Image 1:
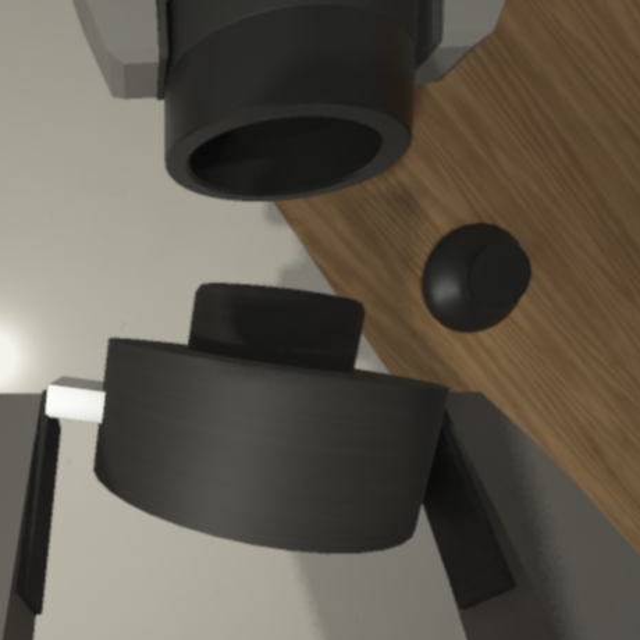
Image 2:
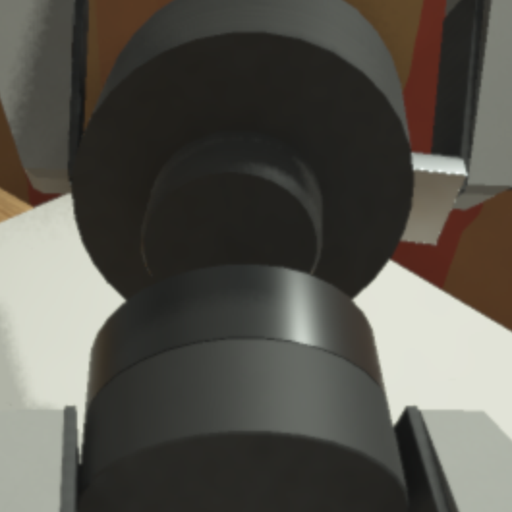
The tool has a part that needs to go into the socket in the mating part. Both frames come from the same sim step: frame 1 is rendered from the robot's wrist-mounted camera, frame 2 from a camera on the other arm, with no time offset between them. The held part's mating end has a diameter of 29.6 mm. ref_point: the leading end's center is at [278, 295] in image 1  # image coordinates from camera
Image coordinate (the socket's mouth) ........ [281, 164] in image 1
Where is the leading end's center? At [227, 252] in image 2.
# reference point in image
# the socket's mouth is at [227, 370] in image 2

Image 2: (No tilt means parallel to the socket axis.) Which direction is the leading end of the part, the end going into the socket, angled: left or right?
left

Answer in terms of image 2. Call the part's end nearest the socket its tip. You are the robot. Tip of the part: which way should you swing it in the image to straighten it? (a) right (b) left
a
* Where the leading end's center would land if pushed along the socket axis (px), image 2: [234, 359]
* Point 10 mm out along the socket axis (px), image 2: [225, 320]
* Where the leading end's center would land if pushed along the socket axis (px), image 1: [281, 158]

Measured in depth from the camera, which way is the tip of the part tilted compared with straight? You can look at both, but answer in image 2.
Toward the camera

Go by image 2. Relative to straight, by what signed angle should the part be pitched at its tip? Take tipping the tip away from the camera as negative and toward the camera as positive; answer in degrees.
-6°
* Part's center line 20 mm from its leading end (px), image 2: [236, 187]
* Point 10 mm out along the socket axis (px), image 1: [279, 222]

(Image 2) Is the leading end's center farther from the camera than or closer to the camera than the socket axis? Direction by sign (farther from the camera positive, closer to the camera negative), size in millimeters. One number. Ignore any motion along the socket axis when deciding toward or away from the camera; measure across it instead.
-2

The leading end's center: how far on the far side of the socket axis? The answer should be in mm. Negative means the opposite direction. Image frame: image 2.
-2
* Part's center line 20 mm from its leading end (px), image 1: [259, 405]
